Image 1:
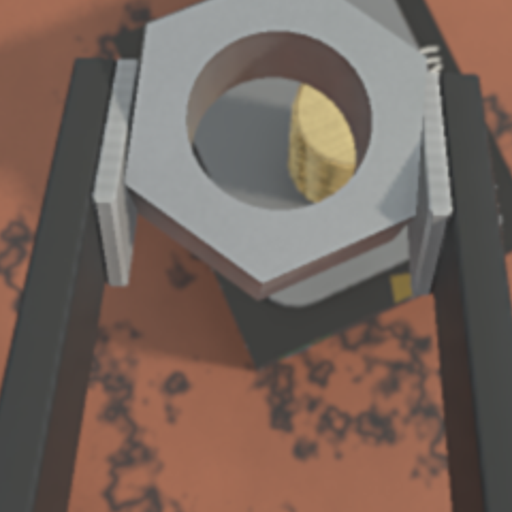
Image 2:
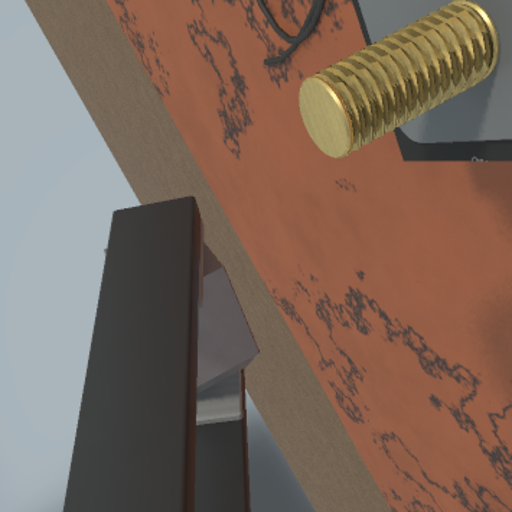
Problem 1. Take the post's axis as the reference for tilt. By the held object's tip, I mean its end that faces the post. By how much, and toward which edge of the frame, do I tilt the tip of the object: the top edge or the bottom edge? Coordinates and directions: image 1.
2° toward the top edge
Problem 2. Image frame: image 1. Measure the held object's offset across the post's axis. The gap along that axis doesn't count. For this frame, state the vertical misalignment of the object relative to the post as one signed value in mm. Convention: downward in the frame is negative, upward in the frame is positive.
-17.6 mm
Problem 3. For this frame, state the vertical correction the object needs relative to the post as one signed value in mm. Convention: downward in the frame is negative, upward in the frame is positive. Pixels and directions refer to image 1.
+17.6 mm
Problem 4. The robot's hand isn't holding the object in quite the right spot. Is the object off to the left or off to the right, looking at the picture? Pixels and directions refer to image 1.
It's off to the left.
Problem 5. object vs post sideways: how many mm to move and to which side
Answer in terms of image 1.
13.3 mm, right
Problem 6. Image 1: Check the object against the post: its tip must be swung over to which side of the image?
Right
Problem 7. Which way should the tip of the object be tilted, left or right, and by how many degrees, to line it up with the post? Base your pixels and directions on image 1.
Right, 2 degrees
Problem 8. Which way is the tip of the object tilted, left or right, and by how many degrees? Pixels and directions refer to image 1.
Left, 2 degrees
